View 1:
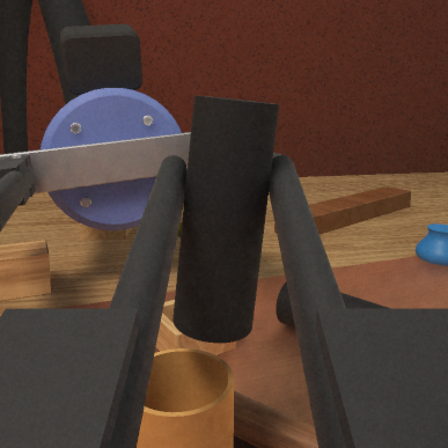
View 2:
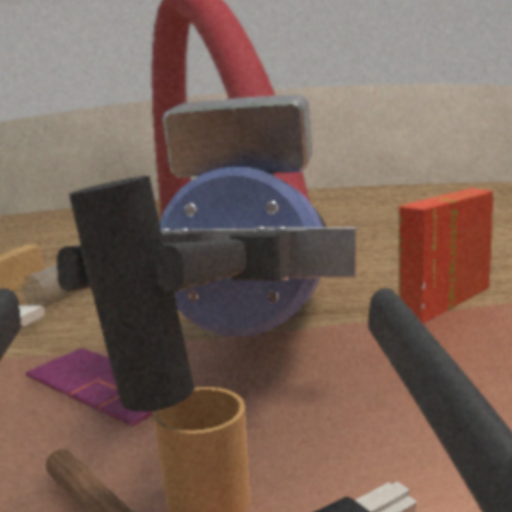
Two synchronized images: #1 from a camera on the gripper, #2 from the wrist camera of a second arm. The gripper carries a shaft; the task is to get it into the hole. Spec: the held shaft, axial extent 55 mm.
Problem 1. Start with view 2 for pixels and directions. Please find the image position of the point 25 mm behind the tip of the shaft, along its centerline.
[135, 303]

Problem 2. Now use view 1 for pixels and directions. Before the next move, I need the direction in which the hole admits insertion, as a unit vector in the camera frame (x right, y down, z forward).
[-0.01, 0.99, 0.14]

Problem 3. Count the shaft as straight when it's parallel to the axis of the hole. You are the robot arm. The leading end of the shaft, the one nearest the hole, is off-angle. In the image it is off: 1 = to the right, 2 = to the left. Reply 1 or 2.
2

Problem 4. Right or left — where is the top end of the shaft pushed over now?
It is pushed over to the right.

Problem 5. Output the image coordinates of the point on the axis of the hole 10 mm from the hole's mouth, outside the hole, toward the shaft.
[178, 338]

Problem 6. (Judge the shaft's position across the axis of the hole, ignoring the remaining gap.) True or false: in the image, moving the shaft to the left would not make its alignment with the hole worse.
True

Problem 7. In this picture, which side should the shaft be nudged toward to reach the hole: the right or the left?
It should be nudged toward the left.

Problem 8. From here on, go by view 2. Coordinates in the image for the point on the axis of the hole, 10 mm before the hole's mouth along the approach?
[195, 376]

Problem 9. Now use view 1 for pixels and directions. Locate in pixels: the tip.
[212, 321]

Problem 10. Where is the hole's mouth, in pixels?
[178, 378]

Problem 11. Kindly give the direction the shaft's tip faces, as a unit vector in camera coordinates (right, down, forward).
[-0.11, 0.99, 0.14]

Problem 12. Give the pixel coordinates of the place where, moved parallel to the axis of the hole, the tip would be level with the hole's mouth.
[212, 356]

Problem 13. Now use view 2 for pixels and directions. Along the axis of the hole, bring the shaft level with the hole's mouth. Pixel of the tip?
[161, 423]

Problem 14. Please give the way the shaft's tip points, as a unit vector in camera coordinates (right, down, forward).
[0.19, 0.94, 0.27]

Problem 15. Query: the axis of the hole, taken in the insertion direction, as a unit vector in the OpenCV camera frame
[0.09, 0.95, 0.30]

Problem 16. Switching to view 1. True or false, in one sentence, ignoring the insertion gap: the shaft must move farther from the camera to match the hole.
False, it must not move farther from the camera.

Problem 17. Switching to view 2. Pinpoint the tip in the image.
[157, 393]

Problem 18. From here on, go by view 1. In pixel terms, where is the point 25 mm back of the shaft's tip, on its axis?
[223, 224]

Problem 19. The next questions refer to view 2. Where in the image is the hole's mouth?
[198, 408]

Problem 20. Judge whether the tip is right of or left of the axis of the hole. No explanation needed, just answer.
Left
